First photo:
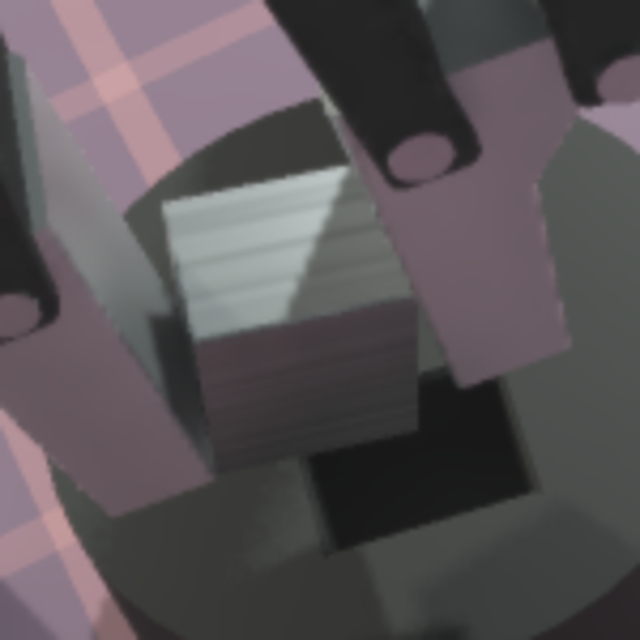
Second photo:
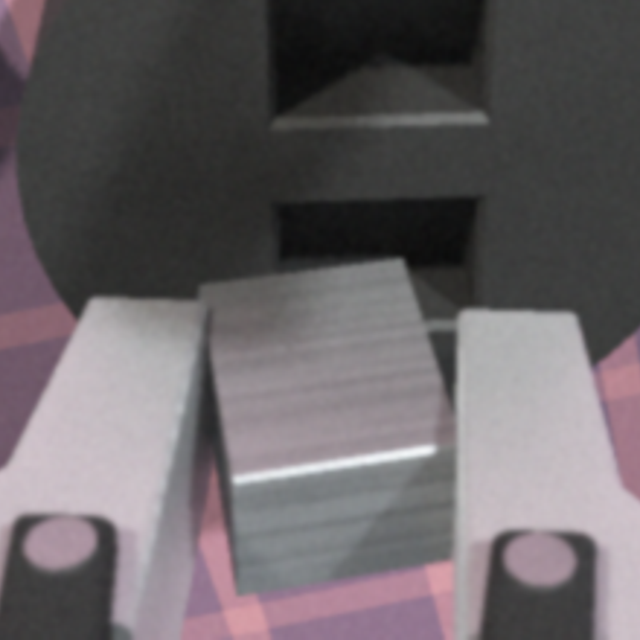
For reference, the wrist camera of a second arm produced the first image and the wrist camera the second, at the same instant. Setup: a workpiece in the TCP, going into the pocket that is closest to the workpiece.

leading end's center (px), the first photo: (299,387)
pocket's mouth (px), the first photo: (411,452)
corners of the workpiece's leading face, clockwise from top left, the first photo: (184,344), (380,302), (418,431), (215,476)
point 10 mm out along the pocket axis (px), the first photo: (393,392)
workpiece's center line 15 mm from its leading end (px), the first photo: (291,291)
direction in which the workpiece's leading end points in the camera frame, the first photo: [-0.08, 0.56, 0.83]
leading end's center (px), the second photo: (301,327)
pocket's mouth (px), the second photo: (378,267)
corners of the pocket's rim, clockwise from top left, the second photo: (278,208), (479,201), (473,323), (280,331)
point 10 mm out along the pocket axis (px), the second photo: (386,338)
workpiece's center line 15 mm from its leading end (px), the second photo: (333,460)
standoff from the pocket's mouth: 11 mm
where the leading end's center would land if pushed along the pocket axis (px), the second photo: (298,248)
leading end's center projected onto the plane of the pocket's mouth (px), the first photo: (324,453)
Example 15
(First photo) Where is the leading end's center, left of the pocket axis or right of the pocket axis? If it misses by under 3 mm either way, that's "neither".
left
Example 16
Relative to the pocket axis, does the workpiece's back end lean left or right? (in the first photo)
right
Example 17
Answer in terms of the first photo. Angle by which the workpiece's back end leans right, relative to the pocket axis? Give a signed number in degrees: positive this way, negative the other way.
+8
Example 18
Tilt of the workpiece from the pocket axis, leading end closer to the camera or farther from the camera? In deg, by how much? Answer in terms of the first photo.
5° farther
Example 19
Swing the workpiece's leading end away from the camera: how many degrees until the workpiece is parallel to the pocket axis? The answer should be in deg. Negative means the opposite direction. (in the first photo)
-5
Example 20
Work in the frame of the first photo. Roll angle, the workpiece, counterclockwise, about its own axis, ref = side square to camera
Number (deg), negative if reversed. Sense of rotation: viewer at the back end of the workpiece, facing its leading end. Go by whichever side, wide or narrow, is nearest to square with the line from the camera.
+8
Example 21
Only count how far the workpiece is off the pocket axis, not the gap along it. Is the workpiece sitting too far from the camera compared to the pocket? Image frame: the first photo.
Yes
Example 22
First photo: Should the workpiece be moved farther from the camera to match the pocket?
No
